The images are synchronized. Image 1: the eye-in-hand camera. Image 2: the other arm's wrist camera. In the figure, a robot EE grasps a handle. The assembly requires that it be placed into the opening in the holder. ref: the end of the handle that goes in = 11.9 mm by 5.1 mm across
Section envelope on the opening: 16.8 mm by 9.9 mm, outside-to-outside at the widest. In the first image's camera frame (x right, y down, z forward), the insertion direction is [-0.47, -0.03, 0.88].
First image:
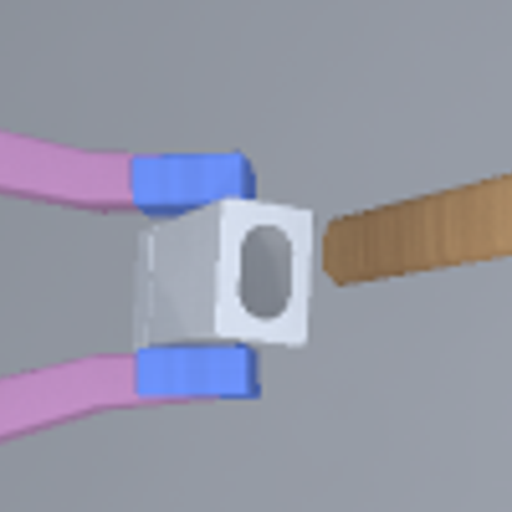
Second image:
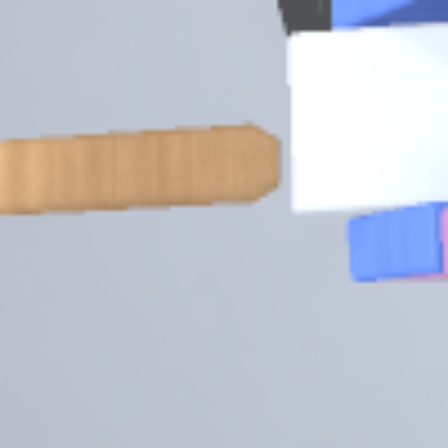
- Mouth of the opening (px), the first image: (266, 271)
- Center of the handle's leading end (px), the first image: (329, 254)
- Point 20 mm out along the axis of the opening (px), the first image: (313, 259)
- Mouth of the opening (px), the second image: (293, 128)
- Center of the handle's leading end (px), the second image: (279, 161)
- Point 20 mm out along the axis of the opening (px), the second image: (153, 136)
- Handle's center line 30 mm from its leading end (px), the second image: (86, 173)
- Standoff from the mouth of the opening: 2 mm
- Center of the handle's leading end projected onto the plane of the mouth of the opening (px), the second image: (295, 160)
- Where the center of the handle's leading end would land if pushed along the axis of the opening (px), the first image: (323, 255)
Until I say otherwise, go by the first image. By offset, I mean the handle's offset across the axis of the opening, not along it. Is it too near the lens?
No
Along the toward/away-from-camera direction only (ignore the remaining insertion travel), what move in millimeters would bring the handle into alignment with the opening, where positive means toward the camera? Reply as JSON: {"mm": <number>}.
{"mm": 12}
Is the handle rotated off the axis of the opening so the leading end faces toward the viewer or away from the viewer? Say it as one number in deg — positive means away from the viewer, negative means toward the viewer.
-3
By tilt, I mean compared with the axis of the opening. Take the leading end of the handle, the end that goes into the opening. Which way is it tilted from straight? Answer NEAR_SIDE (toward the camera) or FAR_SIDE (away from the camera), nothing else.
NEAR_SIDE
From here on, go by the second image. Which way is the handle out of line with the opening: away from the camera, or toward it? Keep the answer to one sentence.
It is out of line away from the camera.
